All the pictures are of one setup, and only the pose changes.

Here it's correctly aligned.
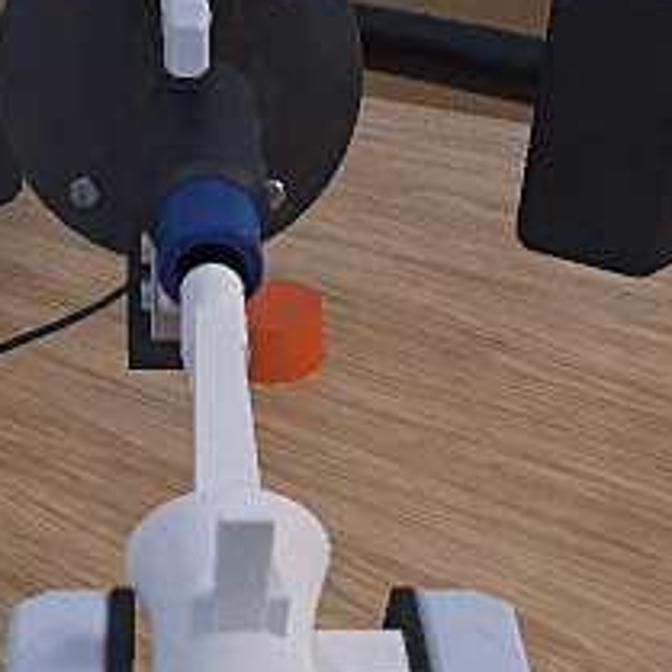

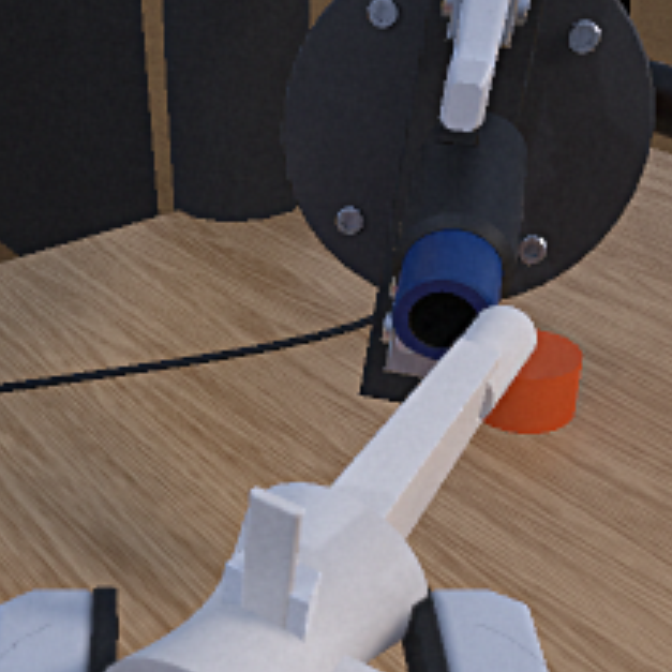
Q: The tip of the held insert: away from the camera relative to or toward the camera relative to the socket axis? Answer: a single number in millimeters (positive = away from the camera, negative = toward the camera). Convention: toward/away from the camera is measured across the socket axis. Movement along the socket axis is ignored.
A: -5.3

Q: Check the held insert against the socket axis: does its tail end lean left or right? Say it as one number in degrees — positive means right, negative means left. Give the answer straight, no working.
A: -17
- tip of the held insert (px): (506, 332)

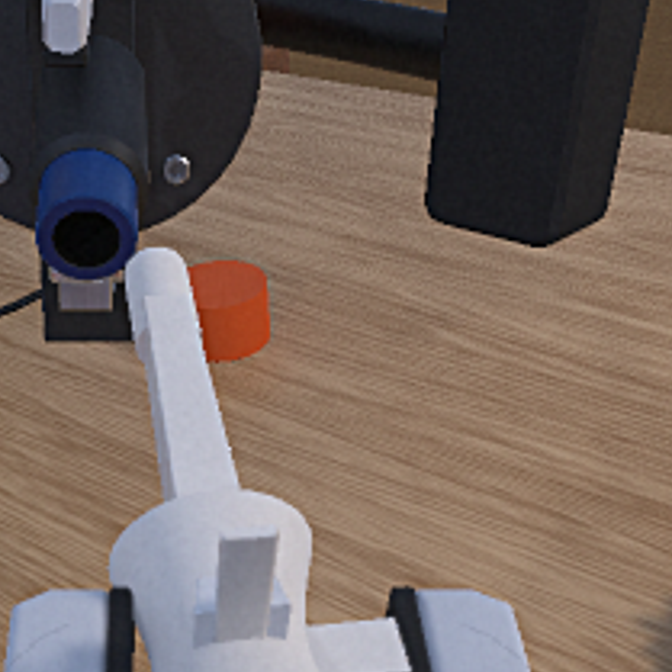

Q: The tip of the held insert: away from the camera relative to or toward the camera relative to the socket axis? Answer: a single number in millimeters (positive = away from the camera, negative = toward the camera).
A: -3.6

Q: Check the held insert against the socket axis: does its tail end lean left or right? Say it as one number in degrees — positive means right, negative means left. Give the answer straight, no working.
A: +6
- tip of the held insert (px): (154, 271)

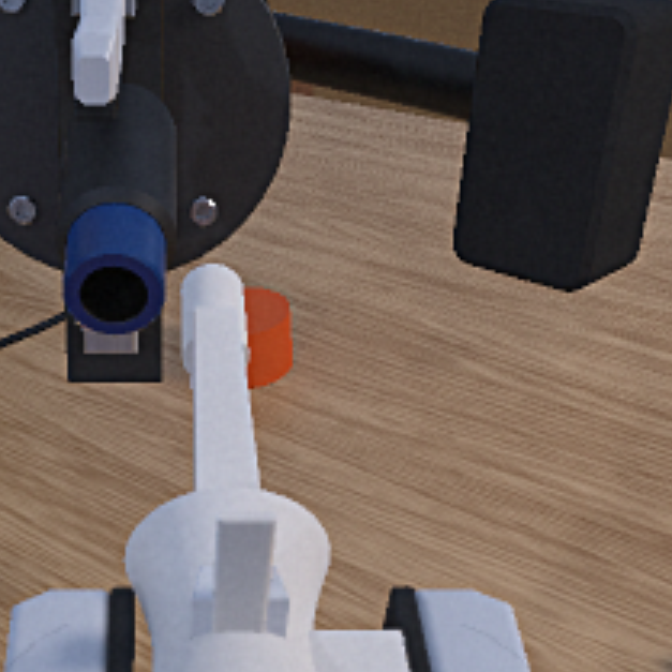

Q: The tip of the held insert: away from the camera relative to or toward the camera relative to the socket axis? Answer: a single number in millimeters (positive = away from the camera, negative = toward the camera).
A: -4.6

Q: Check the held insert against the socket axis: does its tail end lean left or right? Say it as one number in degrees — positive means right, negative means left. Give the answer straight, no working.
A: 0
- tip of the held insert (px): (211, 288)

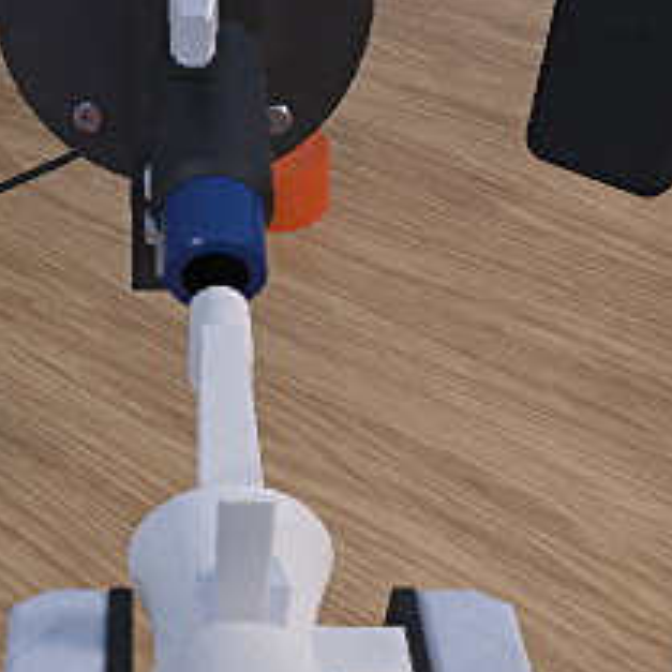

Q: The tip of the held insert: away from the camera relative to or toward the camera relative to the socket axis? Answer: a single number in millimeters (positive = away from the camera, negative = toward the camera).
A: +0.2
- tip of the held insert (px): (218, 311)
